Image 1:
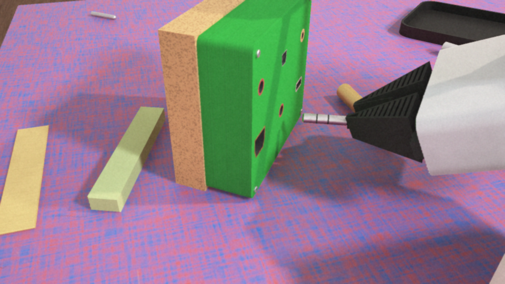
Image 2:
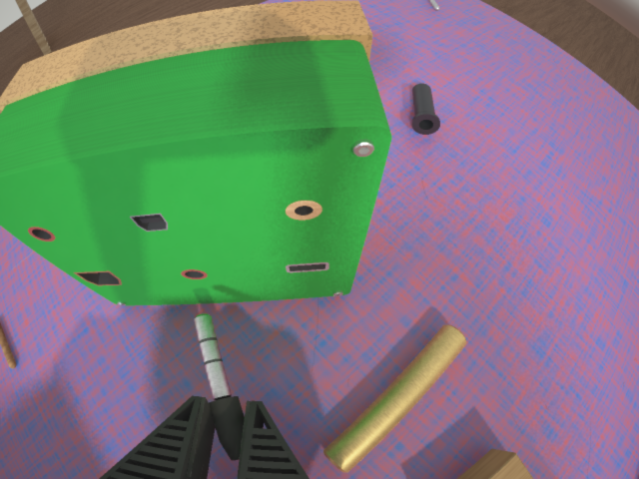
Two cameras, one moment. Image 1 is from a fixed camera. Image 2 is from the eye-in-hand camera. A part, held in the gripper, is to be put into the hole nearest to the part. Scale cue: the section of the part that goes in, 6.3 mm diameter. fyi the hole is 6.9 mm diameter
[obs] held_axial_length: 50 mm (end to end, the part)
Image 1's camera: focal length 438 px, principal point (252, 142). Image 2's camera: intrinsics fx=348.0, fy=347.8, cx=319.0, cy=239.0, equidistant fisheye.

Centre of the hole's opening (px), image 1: (281, 110)
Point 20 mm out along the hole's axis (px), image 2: (191, 329)
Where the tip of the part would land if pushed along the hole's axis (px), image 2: (203, 278)
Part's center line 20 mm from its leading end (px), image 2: (215, 371)
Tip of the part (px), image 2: (202, 315)
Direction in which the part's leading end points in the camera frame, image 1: [-0.99, -0.08, 0.10]
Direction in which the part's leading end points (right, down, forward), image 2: [-0.32, -0.85, 0.43]

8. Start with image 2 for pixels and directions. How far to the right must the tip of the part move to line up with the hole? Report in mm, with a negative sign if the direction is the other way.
-3.6

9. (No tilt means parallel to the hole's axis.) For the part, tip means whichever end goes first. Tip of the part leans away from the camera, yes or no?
Yes
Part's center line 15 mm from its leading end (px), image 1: (325, 119)
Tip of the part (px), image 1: (302, 117)
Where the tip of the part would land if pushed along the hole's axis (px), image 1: (282, 113)
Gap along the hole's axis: 14.2 mm
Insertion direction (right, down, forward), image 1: [-0.93, -0.22, 0.29]
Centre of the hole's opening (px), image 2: (194, 274)
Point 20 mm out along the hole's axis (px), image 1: (310, 116)

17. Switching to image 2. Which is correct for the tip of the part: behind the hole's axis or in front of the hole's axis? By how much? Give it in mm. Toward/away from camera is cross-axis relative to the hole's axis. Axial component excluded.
2.7 mm behind
